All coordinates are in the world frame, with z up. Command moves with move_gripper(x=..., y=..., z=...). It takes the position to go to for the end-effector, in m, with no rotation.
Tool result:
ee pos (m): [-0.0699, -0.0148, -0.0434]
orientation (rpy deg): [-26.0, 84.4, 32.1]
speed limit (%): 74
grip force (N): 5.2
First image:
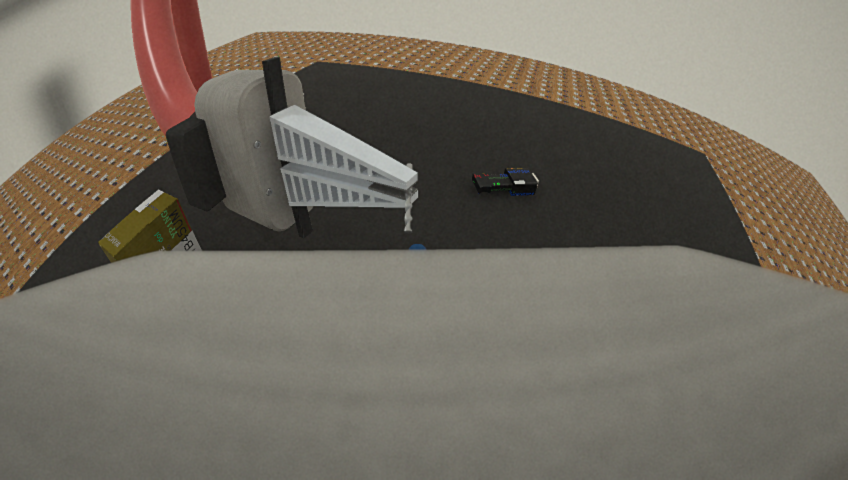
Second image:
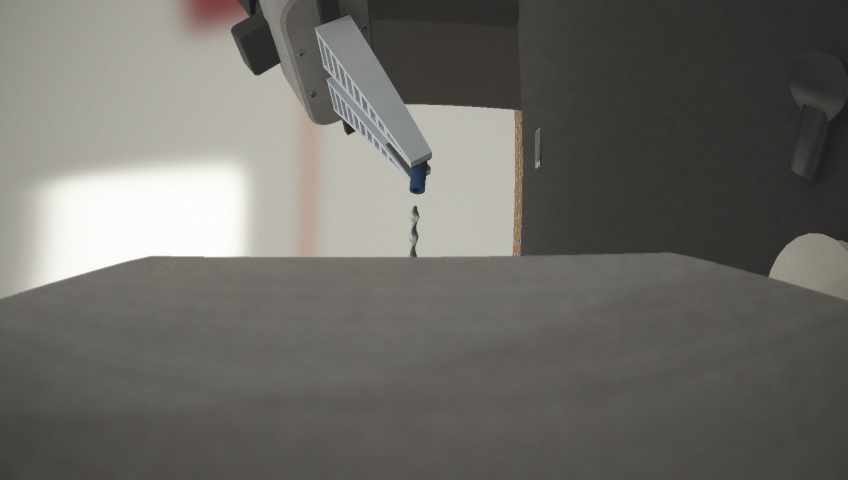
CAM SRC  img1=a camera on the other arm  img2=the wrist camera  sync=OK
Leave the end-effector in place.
move_gripper(x=-0.0699, y=-0.0148, z=-0.0434)
